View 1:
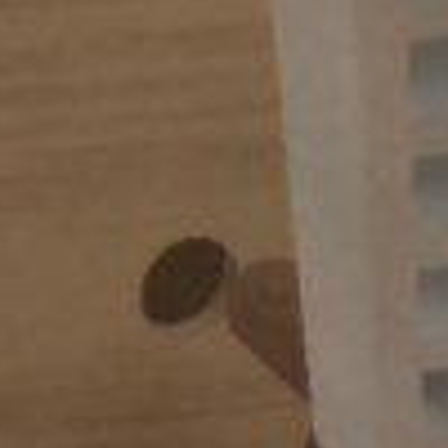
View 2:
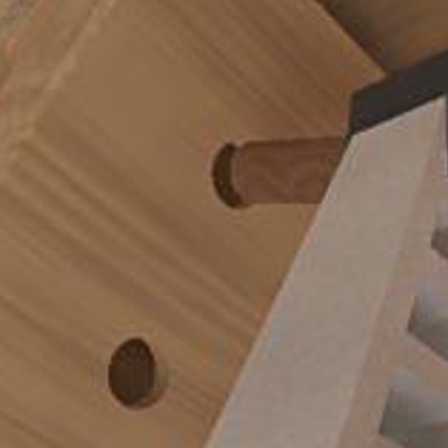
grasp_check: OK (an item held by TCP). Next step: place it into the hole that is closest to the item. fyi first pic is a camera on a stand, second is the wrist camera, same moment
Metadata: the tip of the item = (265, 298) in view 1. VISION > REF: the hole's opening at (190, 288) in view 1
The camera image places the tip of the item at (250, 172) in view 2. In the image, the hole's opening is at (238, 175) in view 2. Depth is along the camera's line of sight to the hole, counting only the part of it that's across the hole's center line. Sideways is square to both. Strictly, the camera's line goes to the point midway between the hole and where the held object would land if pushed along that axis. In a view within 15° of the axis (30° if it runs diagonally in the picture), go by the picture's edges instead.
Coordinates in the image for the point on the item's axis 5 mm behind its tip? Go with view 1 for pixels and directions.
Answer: (294, 324)
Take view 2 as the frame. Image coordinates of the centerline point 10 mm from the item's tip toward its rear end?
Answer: (305, 171)
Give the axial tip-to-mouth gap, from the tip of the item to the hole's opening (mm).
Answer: 7
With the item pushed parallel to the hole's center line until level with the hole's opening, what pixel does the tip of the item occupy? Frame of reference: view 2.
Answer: (217, 172)
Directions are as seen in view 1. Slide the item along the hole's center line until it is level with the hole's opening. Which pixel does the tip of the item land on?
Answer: (227, 264)
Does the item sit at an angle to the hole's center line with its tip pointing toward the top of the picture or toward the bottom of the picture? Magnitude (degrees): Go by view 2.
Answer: 0 degrees
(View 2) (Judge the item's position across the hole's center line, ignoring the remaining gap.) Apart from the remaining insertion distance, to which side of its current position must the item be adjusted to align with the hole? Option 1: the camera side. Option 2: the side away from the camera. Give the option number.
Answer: 2
